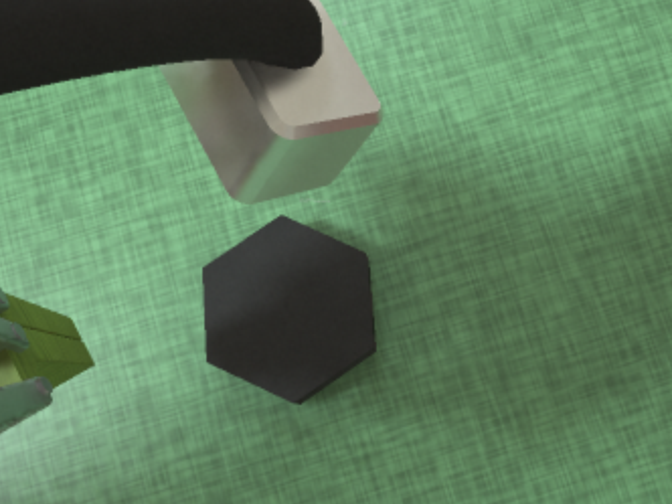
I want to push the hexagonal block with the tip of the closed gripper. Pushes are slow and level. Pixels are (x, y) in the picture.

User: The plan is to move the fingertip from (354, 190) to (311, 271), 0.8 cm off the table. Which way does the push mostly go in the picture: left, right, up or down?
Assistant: down

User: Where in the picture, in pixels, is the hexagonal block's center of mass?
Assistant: (291, 310)

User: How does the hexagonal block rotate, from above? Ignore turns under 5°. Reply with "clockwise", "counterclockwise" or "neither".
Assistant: neither
